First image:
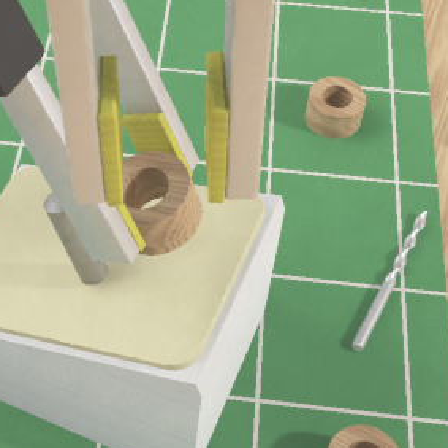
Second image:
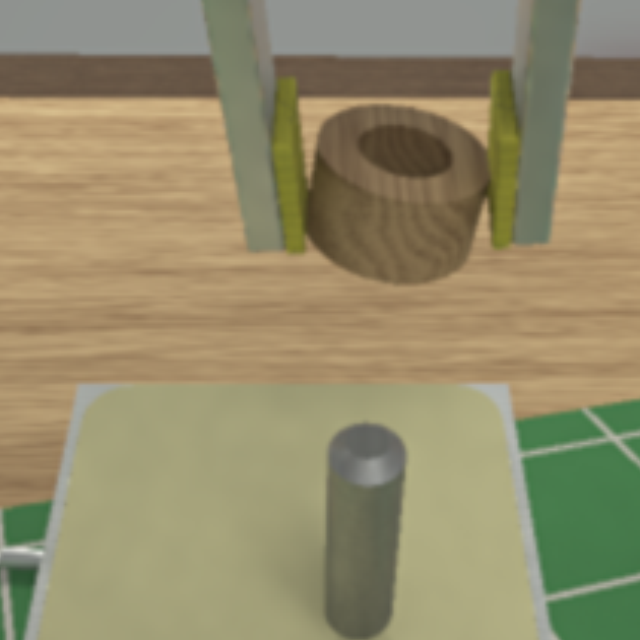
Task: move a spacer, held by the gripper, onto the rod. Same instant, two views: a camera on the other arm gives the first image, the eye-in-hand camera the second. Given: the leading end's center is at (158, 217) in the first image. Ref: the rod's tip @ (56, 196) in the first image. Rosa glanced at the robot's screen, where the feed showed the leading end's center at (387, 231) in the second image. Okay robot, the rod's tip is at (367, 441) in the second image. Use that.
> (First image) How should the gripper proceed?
Tilt the spacer's tail end 3 degrees right and 8 degrees away from the camera, pivoting on its leading end. Shift the spacer 22.1 mm left and 26.1 mm away from the camera. Then push it straight on.
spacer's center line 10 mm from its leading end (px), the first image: (148, 194)
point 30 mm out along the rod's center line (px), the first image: (16, 114)
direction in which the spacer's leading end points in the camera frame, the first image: [0.28, 0.59, 0.75]
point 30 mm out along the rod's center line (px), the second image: (379, 234)
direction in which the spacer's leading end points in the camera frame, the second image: [-0.17, 0.80, 0.57]
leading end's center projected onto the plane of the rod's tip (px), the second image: (386, 241)
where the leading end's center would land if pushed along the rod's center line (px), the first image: (160, 222)

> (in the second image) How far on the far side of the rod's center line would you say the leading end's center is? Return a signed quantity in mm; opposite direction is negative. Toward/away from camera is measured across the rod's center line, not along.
34.2

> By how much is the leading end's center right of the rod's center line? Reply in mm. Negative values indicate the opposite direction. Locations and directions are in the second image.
0.9

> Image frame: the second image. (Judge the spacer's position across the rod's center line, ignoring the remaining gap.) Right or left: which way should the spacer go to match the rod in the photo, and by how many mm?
Left, 0.9 mm
